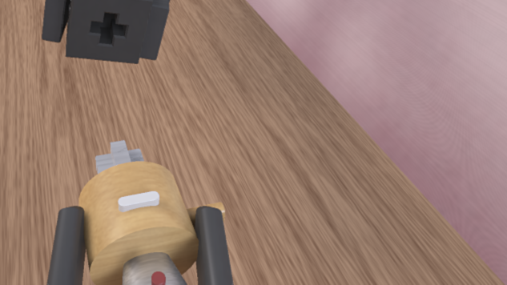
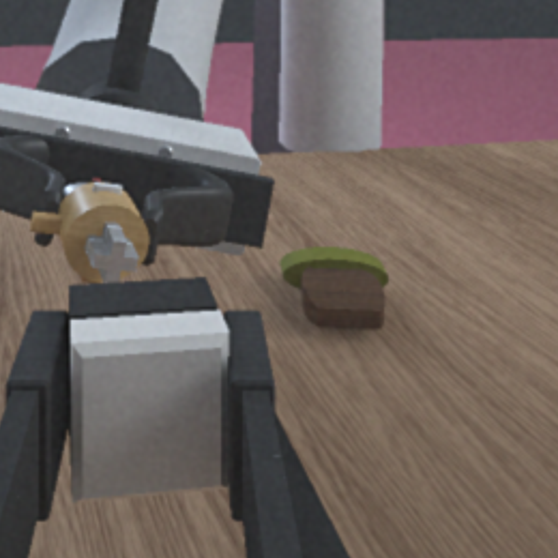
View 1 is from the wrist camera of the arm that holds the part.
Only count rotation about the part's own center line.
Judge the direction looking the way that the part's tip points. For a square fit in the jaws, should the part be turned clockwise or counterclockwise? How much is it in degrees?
0°
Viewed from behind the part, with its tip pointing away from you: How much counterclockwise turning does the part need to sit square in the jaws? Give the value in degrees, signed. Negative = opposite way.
0
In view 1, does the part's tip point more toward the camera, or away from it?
Away
